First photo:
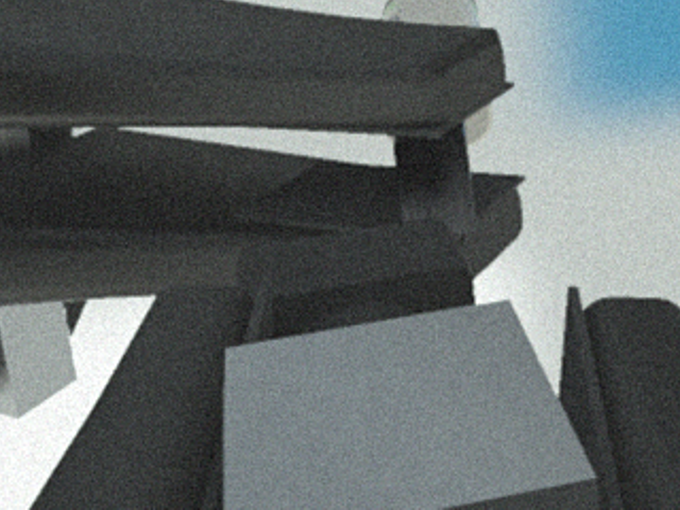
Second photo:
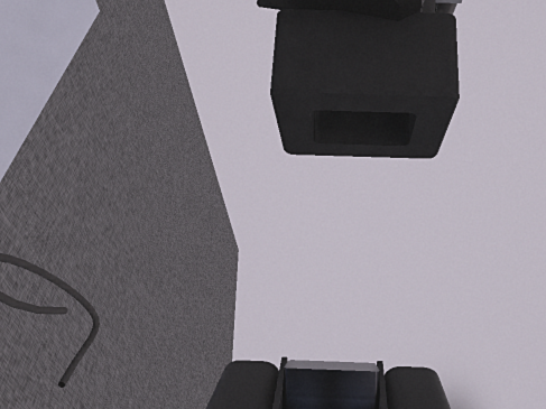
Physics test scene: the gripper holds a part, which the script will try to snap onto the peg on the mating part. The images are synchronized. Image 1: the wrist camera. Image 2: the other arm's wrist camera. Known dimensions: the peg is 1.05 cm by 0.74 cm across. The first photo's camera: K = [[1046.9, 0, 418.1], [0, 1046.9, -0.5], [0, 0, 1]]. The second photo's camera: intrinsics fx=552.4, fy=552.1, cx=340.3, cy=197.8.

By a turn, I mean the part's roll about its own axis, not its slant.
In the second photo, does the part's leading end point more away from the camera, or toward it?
toward

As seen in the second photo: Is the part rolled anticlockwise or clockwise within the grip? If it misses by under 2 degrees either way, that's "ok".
clockwise
